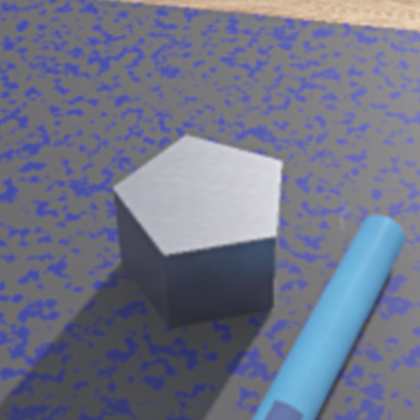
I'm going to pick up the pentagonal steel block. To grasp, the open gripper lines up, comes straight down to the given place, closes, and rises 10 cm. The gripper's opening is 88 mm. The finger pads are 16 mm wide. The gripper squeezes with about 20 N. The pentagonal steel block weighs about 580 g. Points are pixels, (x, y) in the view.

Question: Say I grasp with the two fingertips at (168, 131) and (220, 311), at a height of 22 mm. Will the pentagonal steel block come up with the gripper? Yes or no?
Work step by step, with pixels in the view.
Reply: Way in: clear.
The fingers overlap it by 13 mm from their tips.
Width at the pads: 54 mm
Once gripped, the pads press on it head-on.
Weight: about 580 g
Center of mass: (205, 231), 4 mm horizontally from the middle of where it's gripped
The pads can hold that.
Answer: Yes
